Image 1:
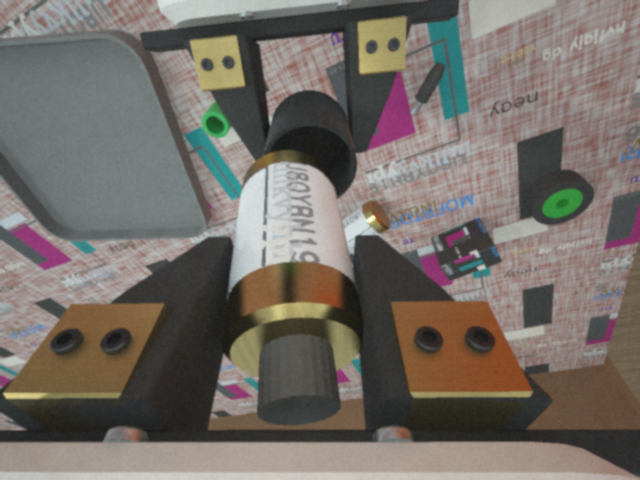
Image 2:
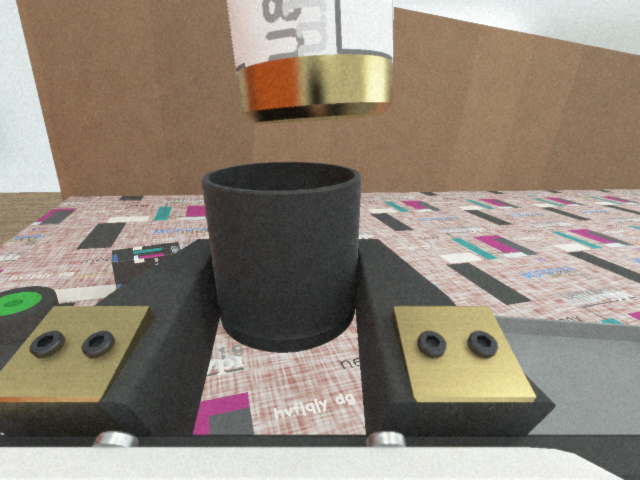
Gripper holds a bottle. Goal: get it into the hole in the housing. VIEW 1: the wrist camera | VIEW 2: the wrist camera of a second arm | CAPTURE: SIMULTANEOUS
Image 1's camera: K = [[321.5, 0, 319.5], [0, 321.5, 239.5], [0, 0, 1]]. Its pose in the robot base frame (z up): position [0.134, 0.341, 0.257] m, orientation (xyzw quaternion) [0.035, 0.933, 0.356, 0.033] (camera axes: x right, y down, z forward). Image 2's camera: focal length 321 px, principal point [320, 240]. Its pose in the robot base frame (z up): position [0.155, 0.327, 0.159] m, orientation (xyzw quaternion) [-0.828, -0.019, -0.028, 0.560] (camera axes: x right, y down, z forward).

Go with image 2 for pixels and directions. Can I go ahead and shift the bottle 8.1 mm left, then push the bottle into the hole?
No. Tilt the bottle's tail end 4° right and 3° toward the camera, pivoting on its leading end. Then make that move, and slide it straight in.
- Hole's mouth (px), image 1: [310, 168]
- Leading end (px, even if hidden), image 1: [288, 188]
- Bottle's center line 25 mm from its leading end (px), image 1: [290, 235]
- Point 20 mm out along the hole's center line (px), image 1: [310, 197]
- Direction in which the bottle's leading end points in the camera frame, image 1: [-0.10, -0.69, 0.72]
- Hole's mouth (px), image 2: [283, 173]
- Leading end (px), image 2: [317, 119]
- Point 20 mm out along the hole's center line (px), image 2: [279, 78]
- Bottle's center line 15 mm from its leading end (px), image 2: [312, 42]
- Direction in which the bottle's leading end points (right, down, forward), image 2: [0.07, 0.94, 0.33]
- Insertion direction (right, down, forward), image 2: [0.00, 0.92, 0.38]
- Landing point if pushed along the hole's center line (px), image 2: [317, 173]
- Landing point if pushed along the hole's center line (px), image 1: [289, 172]
